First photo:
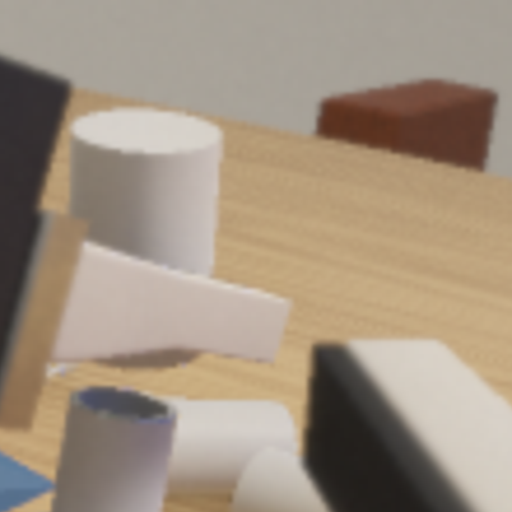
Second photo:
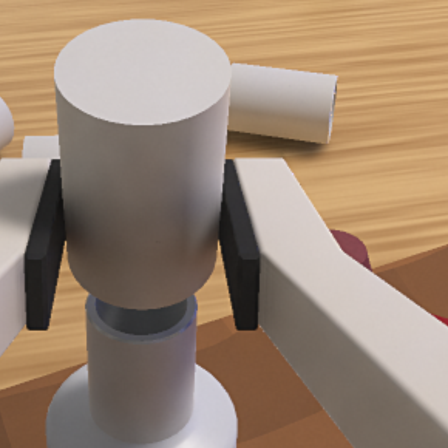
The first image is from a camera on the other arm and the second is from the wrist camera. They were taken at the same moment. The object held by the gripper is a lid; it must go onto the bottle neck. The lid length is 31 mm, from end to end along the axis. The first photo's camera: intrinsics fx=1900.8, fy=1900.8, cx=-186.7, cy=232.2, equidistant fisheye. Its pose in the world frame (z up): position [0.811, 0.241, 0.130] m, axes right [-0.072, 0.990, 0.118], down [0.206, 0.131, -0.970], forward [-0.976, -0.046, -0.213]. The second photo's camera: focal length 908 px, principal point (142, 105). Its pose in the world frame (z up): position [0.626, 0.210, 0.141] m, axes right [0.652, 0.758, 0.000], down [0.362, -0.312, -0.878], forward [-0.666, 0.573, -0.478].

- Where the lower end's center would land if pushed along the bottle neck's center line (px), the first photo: (124, 403)
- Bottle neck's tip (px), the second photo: (141, 302)
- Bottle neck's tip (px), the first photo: (124, 403)
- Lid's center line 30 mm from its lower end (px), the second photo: (142, 77)
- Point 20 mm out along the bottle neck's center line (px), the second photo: (141, 185)
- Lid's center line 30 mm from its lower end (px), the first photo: (145, 140)
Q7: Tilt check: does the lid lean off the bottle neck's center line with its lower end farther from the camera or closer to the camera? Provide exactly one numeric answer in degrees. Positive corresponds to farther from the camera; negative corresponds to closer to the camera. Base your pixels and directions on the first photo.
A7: 9
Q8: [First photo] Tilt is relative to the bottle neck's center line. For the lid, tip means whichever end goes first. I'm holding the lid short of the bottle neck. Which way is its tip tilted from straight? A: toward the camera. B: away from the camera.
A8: B
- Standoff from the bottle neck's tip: 0.0092 m
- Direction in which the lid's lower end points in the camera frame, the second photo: [0.00, 0.78, 0.63]
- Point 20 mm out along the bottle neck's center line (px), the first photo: (146, 268)
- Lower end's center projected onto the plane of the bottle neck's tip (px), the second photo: (141, 302)
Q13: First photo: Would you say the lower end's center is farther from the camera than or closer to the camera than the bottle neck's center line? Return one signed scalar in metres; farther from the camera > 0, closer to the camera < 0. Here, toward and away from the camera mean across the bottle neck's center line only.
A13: 0.0000
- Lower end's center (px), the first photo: (134, 341)
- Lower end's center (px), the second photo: (141, 251)
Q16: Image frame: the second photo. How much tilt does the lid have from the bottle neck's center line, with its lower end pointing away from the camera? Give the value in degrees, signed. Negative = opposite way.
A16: 10
